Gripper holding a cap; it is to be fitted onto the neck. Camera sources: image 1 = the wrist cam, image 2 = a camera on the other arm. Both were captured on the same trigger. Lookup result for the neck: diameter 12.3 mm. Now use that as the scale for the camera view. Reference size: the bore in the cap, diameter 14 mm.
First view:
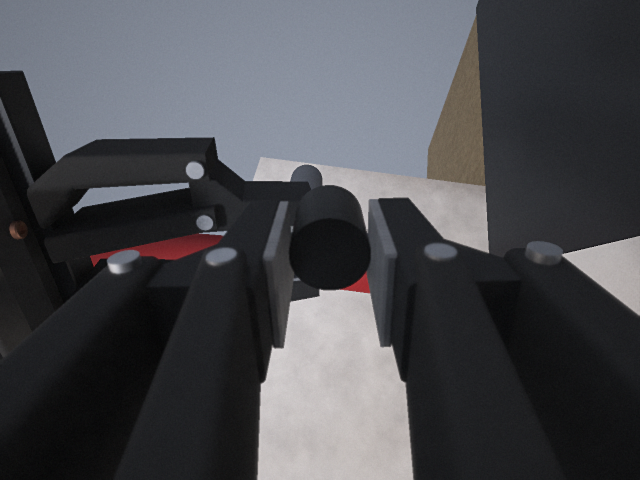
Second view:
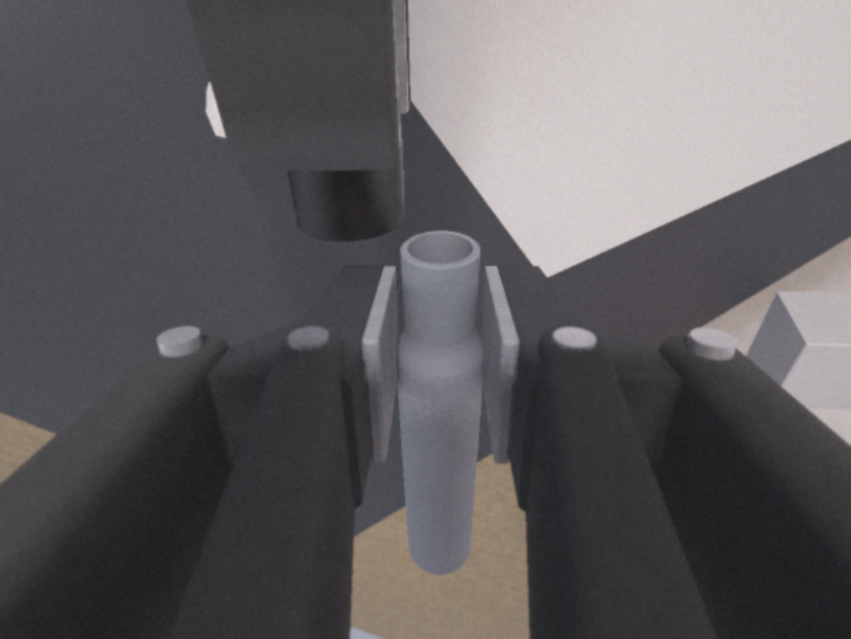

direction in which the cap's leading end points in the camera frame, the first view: [0.02, -0.45, 0.89]
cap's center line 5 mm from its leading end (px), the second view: (348, 190)
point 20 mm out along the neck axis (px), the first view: (287, 304)
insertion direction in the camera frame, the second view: [0.02, 0.81, 0.59]
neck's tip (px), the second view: (440, 247)
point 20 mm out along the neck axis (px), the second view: (440, 109)
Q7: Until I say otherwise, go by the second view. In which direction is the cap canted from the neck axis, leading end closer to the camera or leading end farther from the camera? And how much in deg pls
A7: 0 degrees
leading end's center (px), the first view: (328, 216)
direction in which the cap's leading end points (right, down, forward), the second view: [0.02, 0.81, 0.59]
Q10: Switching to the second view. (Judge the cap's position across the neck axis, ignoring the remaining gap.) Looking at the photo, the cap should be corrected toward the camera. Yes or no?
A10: Yes
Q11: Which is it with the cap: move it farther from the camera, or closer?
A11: Move it closer to the camera, 12 mm.
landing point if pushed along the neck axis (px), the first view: (328, 216)
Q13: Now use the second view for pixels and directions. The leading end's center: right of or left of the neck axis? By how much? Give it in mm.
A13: left, 14 mm
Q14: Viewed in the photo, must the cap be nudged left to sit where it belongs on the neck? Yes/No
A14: No
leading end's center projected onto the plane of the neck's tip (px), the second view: (351, 218)
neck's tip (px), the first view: (294, 264)
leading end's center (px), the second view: (351, 218)
